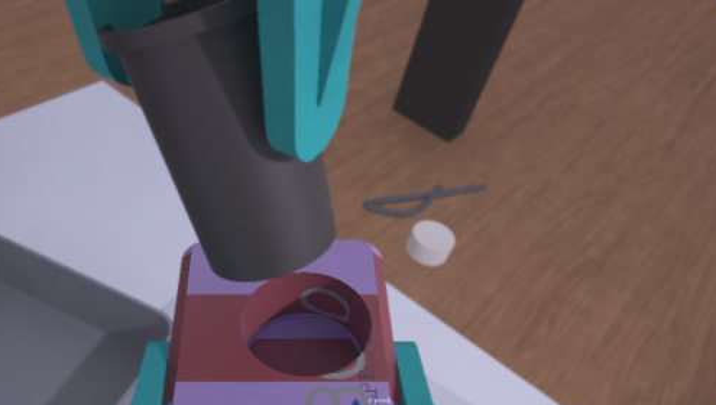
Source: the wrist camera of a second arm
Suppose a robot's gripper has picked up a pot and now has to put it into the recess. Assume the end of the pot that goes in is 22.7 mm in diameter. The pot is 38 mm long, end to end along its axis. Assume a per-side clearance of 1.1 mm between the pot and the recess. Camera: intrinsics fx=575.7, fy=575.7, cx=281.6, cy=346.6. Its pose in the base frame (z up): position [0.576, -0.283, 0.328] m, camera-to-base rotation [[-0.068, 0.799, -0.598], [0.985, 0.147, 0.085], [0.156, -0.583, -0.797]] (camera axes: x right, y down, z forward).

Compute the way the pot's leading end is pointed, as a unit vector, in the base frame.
[0.22, 0.41, -0.88]

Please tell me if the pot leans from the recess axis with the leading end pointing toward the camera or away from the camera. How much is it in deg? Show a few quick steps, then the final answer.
If it were straight, the pot would be seen about 45° from end-on
It's seen about 62° from end-on
Its rear end leans 62 - 45 = 17° away from the camera, so its leading end points toward the camera
=> toward, 17°

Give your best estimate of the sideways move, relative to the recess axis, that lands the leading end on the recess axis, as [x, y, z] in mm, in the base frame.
[4.3, 6.6, 0.9]

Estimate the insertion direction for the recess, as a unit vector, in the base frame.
[-0.04, 0.15, -0.99]

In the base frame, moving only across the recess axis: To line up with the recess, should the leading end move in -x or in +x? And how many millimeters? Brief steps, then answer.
Move right ≈ 6.4 mm, along [-0.05, 0.99, 0.16]
Move away from the camera ≈ -4.7 mm, along [-1.00, -0.05, 0.03]
x: 6.4 × -0.05 + -4.7 × -1.0 = 4.4 mm
=> +x, 4.4 mm

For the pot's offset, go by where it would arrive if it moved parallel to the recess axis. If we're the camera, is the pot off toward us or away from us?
away from us

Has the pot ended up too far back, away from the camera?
Yes

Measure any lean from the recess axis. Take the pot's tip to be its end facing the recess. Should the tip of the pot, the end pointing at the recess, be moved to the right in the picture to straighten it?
No

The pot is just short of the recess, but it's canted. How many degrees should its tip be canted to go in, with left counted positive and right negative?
+15°

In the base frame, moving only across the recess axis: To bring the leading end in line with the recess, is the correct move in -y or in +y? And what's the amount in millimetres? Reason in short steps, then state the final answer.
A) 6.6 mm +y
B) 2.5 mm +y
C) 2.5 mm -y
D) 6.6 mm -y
Move right ≈ 6.4 mm, along [-0.05, 0.99, 0.16]
Move away from the camera ≈ -4.7 mm, along [-1.00, -0.05, 0.03]
y: 6.4 × 0.99 + -4.7 × -0.05 = 6.6 mm
=> A

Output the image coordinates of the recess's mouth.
x=306, y=321

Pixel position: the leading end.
x=271, y=243

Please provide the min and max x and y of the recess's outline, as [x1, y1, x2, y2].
[240, 272, 371, 376]

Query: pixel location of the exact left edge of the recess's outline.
x=240, y=320

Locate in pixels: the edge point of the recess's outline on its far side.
x=305, y=272

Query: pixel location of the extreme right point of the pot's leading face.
x=336, y=229

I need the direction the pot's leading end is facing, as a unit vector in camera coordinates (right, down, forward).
[0.25, 0.75, 0.61]

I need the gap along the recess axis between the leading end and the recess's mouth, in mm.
15.6 mm

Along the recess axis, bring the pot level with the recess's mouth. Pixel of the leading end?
x=273, y=301
